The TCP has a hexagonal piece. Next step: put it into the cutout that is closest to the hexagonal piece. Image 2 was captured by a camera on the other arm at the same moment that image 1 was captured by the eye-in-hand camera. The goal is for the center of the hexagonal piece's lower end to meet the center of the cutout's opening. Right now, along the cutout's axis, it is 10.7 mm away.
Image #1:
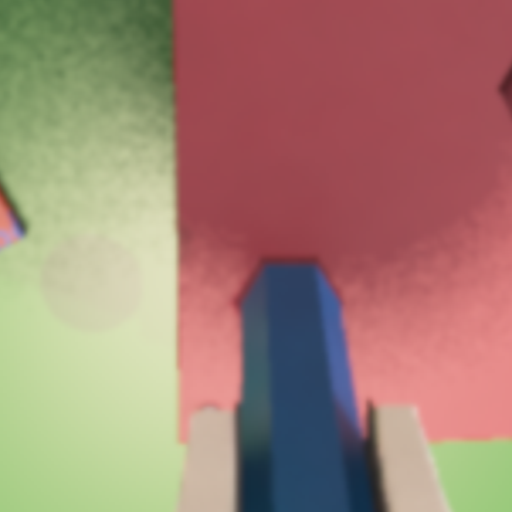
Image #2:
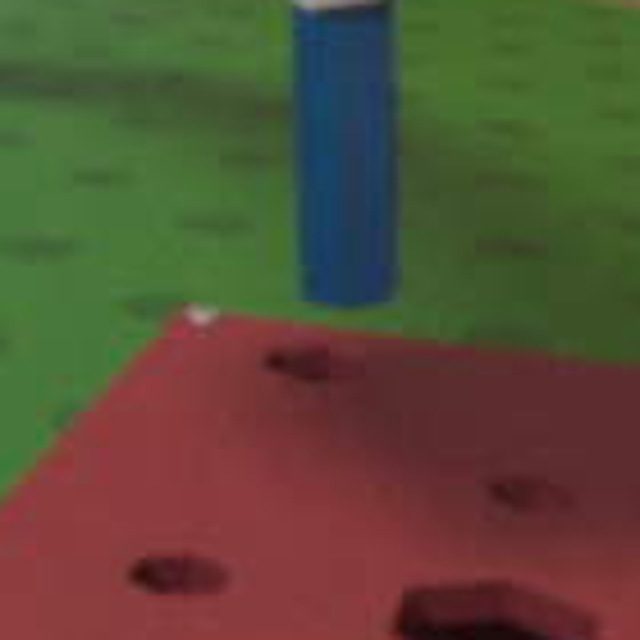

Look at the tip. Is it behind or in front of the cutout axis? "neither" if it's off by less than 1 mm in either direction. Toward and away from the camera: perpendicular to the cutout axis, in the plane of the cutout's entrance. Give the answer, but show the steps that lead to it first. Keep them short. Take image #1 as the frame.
Image #1: tip at [290, 302], cutout at [287, 303]
Image #2: tip at [349, 296], cutout at [318, 362]
Let g be the gap along the axis, d the offset away from image #1's camera, and s the offset to the right in image #1
s ≈ 0.5 mm
In image #1 it looks 0.0 mm out along the axis: 0.34 g + 0.94 d = 0.0
In image #2 it looks 9.9 mm out along the axis: 0.95 g + 0.02 d - 0.32 s = 9.9
Solving: g = 10.7 mm, d = -3.9 mm
Answer: In front

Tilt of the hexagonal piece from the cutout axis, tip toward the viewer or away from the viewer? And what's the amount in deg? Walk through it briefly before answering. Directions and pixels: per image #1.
If it were straight, the hexagonal piece would be seen about 20° from end-on
It's seen about 25° from end-on
Its tail end leans 25 - 20 = 5° away from the viewer, so its tip points toward the viewer
Answer: Toward, 5°

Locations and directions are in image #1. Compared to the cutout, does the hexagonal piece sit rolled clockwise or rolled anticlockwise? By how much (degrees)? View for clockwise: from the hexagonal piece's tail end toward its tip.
Anticlockwise, 1°
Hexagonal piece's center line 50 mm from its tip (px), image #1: [304, 481]
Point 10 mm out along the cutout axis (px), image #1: [289, 324]
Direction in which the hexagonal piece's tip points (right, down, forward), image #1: [0.05, -0.26, 0.96]
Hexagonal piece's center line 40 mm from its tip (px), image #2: [344, 20]
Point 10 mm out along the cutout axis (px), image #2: [323, 297]
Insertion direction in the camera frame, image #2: [-0.05, 0.94, 0.35]
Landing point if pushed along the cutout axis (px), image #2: [344, 365]
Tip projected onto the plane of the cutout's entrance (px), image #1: [287, 280]
